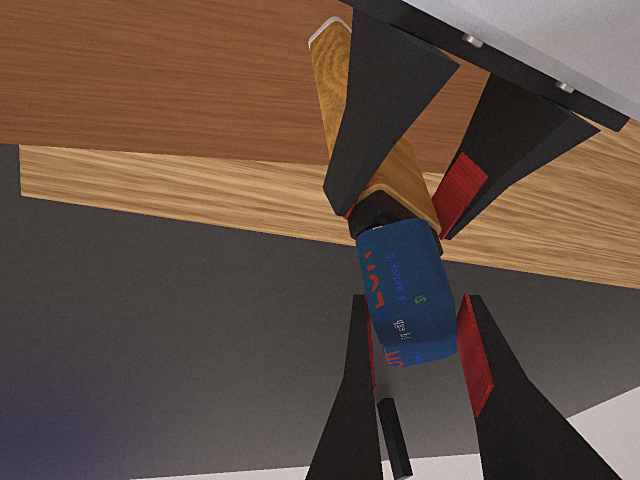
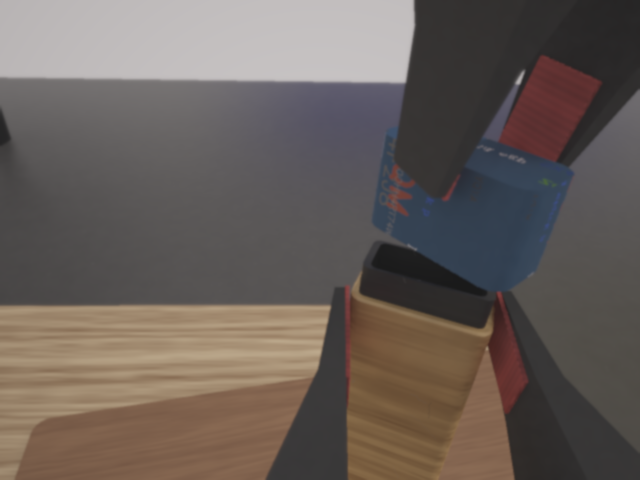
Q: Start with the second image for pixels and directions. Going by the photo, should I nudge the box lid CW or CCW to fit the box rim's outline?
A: Nudge it 28° CCW.

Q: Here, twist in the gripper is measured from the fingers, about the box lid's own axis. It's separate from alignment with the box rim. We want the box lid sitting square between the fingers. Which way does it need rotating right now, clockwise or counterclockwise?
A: It needs rotating clockwise, by 15°.

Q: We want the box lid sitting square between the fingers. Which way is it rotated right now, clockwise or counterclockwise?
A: Right now it's rotated counterclockwise, by 15°.

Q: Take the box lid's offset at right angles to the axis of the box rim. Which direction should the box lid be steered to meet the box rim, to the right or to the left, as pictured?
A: It should be steered to the left.
